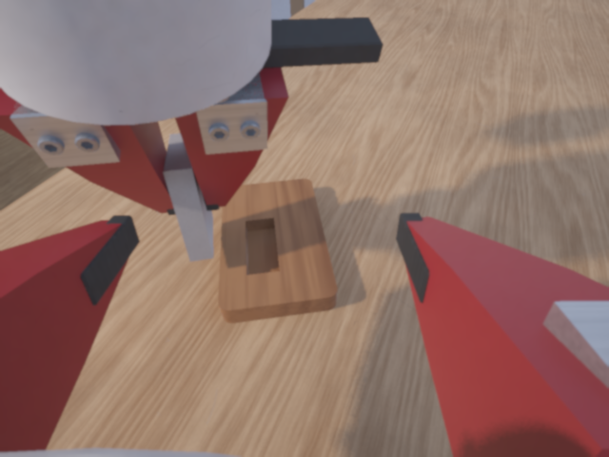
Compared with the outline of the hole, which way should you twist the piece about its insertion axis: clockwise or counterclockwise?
Twist it clockwise.
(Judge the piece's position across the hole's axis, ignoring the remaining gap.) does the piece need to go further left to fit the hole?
no
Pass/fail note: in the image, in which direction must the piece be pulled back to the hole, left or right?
Right
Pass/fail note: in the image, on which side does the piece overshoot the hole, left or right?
Left
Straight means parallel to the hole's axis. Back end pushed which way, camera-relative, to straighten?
Toward the camera.
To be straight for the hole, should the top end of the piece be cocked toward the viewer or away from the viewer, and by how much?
Toward the viewer, 5°
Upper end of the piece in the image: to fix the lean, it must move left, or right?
left
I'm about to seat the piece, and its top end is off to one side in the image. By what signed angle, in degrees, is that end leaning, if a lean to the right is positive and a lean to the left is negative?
3°
